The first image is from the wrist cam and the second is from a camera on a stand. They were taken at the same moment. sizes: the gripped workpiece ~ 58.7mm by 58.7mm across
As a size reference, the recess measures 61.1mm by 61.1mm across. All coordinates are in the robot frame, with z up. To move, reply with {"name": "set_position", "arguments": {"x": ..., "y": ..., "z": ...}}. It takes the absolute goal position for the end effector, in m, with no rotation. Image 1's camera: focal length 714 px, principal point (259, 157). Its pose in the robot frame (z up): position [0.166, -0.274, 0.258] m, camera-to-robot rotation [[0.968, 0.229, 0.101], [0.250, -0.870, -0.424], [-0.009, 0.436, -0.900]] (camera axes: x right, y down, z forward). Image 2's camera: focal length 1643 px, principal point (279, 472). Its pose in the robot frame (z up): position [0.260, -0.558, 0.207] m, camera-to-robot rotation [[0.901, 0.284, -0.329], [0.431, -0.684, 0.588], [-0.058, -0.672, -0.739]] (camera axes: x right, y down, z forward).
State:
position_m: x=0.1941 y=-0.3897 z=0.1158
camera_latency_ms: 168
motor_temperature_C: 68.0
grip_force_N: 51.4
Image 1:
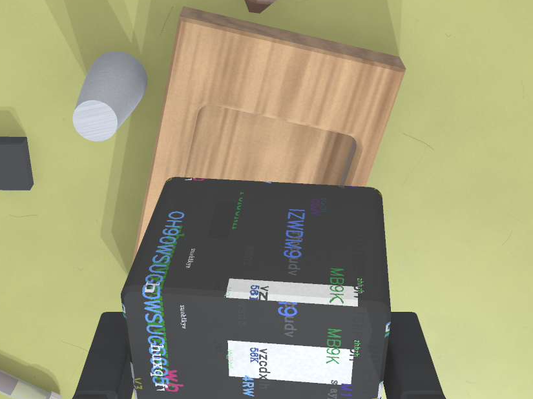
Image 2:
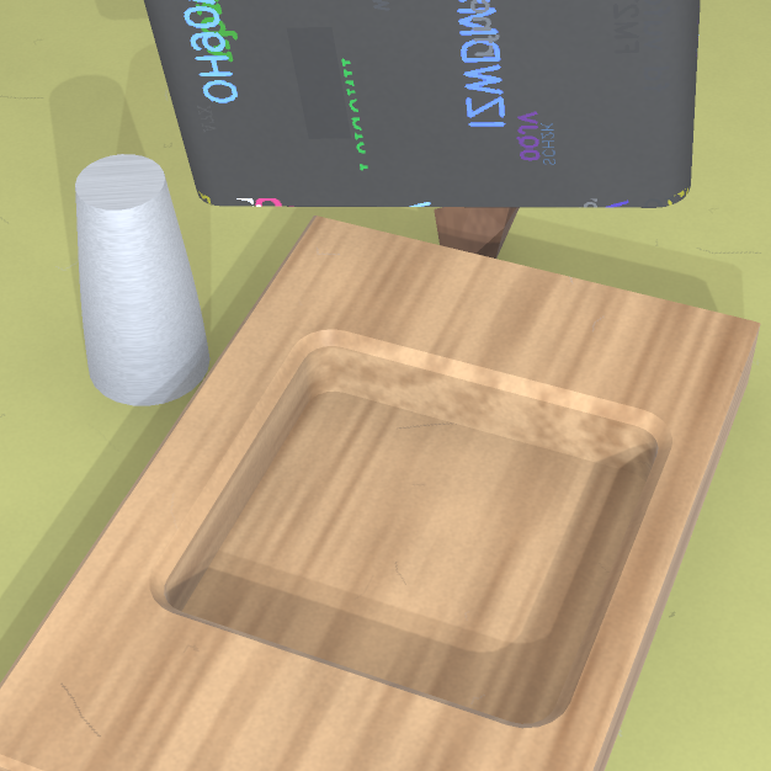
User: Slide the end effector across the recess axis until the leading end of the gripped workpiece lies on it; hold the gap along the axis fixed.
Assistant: {"name": "set_position", "arguments": {"x": 0.1948, "y": -0.4053, "z": 0.1158}}

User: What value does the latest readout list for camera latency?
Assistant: 168 ms

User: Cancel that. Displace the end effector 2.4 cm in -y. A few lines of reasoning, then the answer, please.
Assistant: Now at x=0.1941 y=-0.3897 z=0.1158
Move by x=0.0000 y=-0.0240 z=0.0000
x: 0.1941 + 0.0000 = 0.1941
y: -0.3897 - 0.0240 = -0.4137
z: 0.1158 + 0.0000 = 0.1158
Answer: {"name": "set_position", "arguments": {"x": 0.1941, "y": -0.4137, "z": 0.1158}}
